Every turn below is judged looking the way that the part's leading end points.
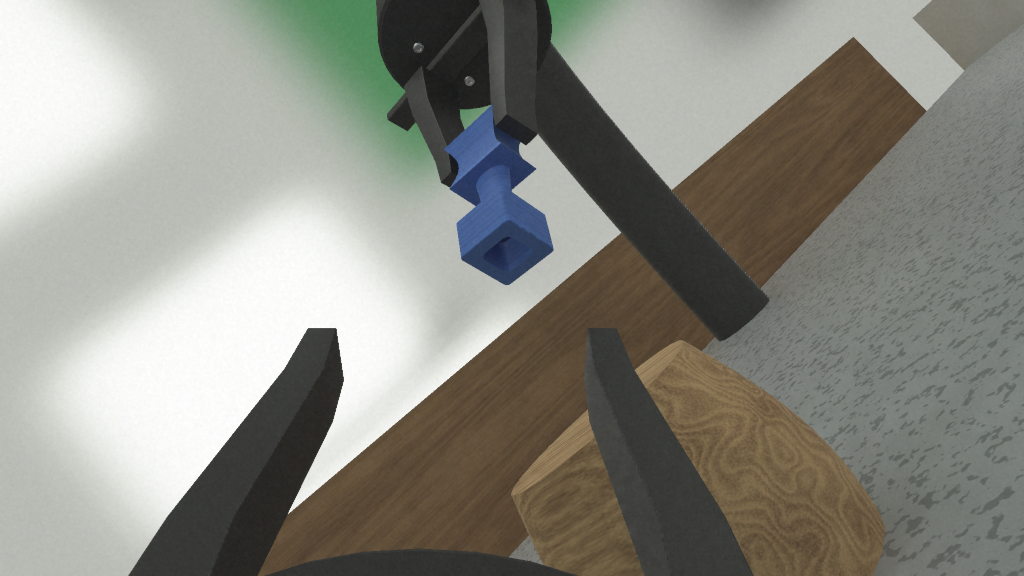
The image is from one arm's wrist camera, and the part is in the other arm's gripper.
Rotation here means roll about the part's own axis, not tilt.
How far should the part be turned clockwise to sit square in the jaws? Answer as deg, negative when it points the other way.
5
